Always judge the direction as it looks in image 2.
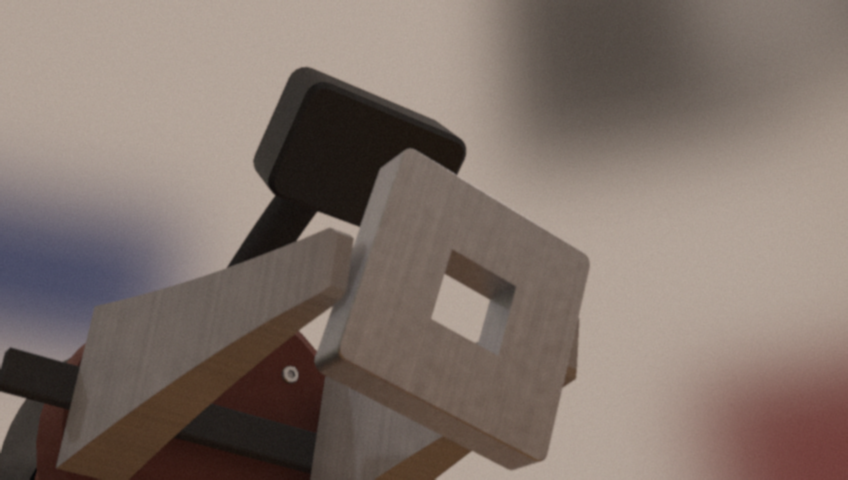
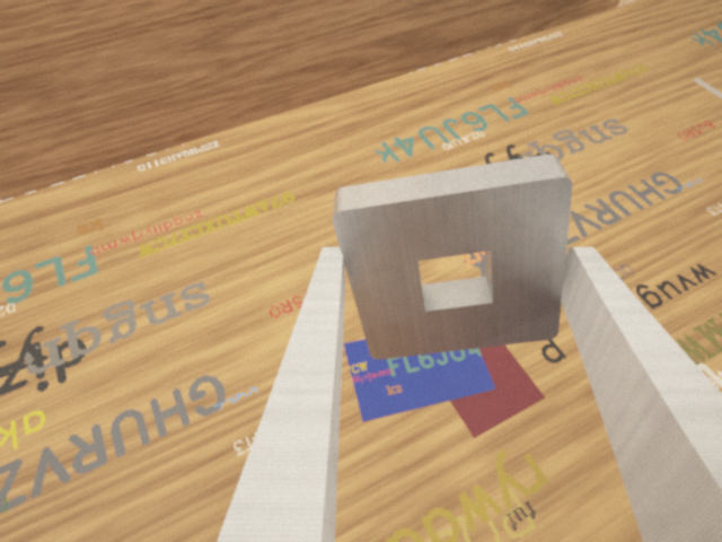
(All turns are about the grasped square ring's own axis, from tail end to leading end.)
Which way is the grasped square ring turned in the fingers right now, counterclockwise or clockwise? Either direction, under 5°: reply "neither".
Counterclockwise
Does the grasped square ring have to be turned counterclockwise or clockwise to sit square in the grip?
Clockwise
